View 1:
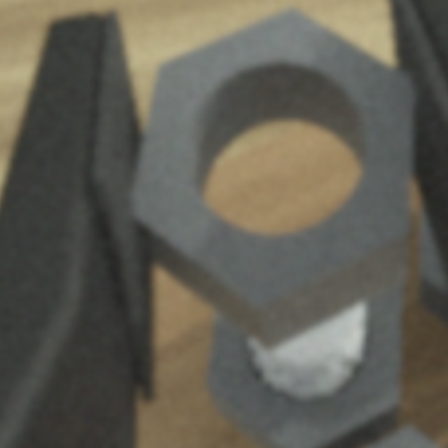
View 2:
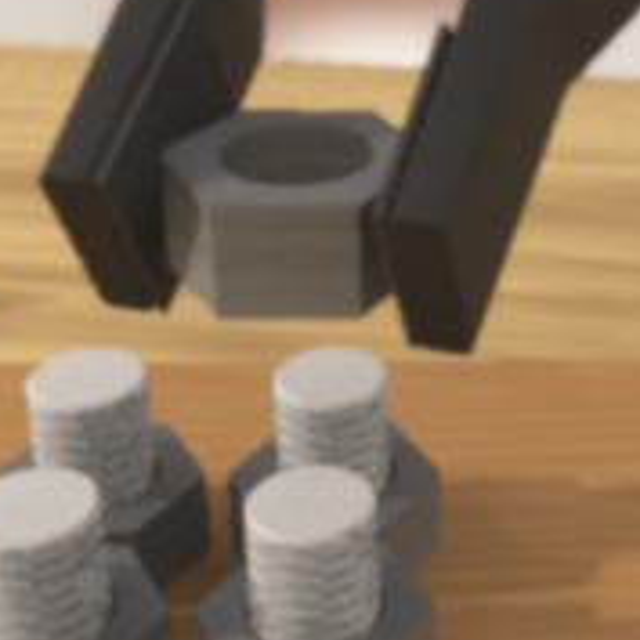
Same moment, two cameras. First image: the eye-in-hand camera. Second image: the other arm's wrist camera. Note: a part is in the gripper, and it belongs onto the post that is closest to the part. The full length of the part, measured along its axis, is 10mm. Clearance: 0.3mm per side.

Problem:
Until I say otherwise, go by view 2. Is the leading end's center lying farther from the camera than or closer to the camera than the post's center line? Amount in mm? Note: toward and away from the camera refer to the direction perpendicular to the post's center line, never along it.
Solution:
Farther, 0.1 mm

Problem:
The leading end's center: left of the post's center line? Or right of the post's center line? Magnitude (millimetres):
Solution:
Right, 0.1 mm

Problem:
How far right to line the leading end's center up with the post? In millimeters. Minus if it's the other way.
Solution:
-0.1

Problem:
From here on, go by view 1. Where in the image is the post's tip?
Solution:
(300, 295)

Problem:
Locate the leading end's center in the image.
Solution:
(285, 198)

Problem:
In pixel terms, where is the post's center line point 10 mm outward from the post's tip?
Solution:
(294, 258)

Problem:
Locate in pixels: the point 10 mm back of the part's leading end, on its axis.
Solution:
(276, 144)

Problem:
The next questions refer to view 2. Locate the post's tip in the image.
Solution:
(310, 500)

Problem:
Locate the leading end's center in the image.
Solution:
(301, 265)

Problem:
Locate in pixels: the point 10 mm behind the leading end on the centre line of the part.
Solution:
(297, 156)

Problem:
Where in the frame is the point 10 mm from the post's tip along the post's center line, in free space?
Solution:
(307, 405)

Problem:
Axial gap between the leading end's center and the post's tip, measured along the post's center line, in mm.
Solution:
23.7 mm

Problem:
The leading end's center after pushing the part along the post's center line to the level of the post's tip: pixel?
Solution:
(311, 499)

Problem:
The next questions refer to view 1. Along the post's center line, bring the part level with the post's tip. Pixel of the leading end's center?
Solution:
(300, 297)
